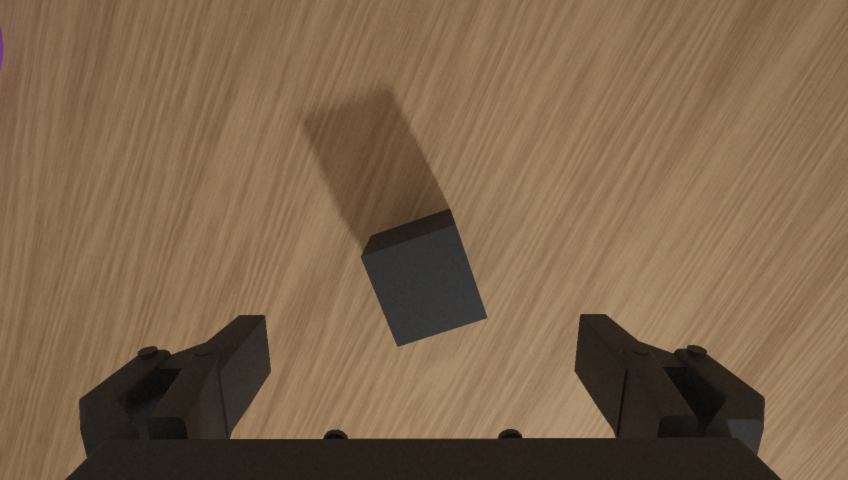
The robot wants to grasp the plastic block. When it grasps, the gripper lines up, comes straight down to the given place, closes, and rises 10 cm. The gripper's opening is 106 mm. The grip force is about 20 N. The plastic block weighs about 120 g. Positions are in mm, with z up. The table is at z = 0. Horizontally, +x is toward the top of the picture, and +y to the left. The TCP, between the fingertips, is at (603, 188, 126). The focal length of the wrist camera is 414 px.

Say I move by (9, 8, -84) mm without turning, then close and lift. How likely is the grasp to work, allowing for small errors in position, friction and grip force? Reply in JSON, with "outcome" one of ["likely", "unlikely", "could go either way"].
{"outcome": "likely"}

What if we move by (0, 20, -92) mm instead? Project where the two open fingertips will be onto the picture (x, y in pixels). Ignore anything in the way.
(292, 262) and (482, 261)

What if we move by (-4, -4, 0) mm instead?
(281, 354) and (587, 353)

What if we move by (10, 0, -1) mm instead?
(266, 317) and (578, 316)

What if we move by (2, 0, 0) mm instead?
(267, 339) and (577, 338)
